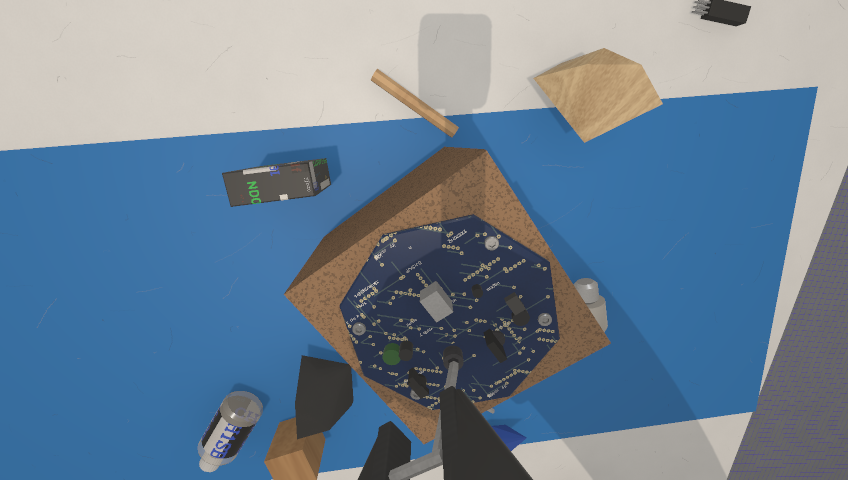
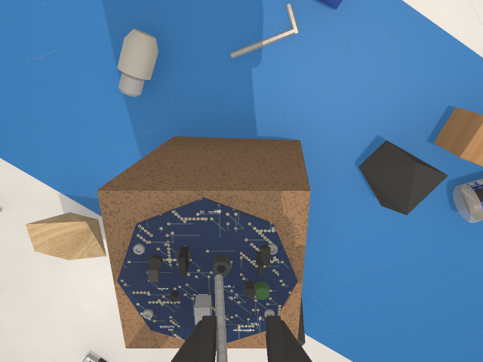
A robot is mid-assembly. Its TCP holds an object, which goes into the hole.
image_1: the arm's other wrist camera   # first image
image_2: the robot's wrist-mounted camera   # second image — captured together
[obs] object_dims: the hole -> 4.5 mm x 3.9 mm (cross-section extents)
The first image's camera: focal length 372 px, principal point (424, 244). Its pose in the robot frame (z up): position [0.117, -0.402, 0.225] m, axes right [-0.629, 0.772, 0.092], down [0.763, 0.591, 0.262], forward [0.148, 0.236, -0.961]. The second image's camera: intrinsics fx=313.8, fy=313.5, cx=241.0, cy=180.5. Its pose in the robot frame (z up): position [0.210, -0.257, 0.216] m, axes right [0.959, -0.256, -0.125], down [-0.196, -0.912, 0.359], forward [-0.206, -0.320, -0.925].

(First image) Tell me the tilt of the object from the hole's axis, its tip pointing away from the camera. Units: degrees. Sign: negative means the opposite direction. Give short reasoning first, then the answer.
Tip at (454, 364)
30 mm back along its center line: (443, 423)
If it were straight, that would be at (460, 431)
The difference has a component of 7.2 px nearer to the camera
At about 2.69 px/mm, that's 7.2 / 2.69 = 2.7 mm
Its back end leans asin(2.7 / 30) = 5° that way, so its tip points further from the camera
Answer: +5
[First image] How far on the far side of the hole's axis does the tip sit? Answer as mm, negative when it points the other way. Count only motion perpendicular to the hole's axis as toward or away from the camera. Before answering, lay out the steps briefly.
The first image: tip at (454, 364), hole at (453, 362)
The second image: tip at (218, 276), hole at (221, 268)
Let g be the gap along the axis, d the offset away from the first image's camera, and s the offset to the right in the first image
s ≈ 0.2 mm
In the first image it looks 0.8 mm out along the axis: 0.6 g + 0.8 d = 0.8
In the second image it looks 3.4 mm out along the axis: 0.6 g - 0.73 d - 0.32 s = 3.4
Solving: g = 3.7 mm, d = -1.7 mm
Answer: -1.7
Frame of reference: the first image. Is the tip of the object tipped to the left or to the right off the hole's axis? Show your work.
Tip at (454, 364)
30 mm back along its center line: (443, 423)
If it were straight, that would be at (460, 431)
The difference has a component of 16.4 px to the left
At about 3.46 px/mm, that's 16.4 / 3.46 = 4.7 mm
Its back end leans asin(4.7 / 30) = 9° that way, so its tip points to the right
Answer: Right
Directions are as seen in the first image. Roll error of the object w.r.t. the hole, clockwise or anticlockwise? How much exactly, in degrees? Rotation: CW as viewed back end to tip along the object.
Can't tell exactly from this view: probably between 7° clockwise and 23° anticlockwise. I'd look again from closer, or from another side.
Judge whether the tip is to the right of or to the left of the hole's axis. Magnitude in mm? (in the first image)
Right, 0.2 mm
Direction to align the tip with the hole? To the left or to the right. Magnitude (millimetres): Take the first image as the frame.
Left, 0.2 mm
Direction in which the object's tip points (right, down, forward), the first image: [0.18, -0.26, 0.95]
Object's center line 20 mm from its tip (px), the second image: (220, 317)
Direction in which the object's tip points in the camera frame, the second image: [-0.09, -0.50, 0.86]
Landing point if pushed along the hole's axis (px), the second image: (219, 271)
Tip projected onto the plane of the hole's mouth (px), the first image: (453, 358)
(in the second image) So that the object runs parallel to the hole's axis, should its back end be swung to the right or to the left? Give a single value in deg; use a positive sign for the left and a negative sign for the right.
+6
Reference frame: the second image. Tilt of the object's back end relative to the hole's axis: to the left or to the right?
Right
